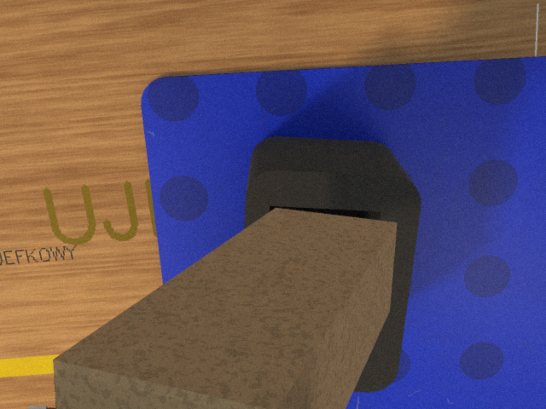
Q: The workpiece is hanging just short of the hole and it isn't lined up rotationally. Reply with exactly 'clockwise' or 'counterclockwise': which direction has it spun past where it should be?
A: counterclockwise

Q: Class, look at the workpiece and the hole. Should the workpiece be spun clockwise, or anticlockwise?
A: clockwise

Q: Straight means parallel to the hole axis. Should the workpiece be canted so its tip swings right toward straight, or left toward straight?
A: Left

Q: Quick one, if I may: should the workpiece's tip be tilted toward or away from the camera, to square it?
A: Toward

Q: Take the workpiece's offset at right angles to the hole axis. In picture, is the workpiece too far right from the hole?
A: Yes

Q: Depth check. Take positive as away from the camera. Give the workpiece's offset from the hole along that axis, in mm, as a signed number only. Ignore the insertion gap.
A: -7.3

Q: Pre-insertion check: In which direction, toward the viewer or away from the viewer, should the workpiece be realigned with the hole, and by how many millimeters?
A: Away from the viewer, 7.3 mm
